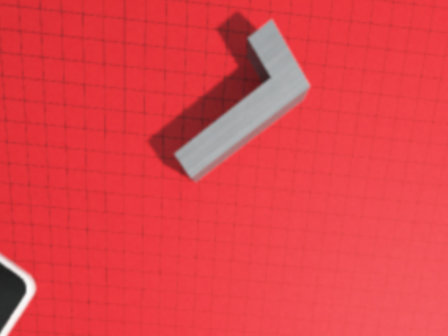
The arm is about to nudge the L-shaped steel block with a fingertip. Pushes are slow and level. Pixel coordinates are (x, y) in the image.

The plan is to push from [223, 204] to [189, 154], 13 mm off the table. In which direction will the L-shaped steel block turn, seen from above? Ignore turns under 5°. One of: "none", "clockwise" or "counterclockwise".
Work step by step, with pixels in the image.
In the image, it goes mostly up.
The center of mass is at [247, 111].
The push's line passes left of the center of mass.
Pushing up, left of the center of mass, turns it clockwise.
Answer: clockwise
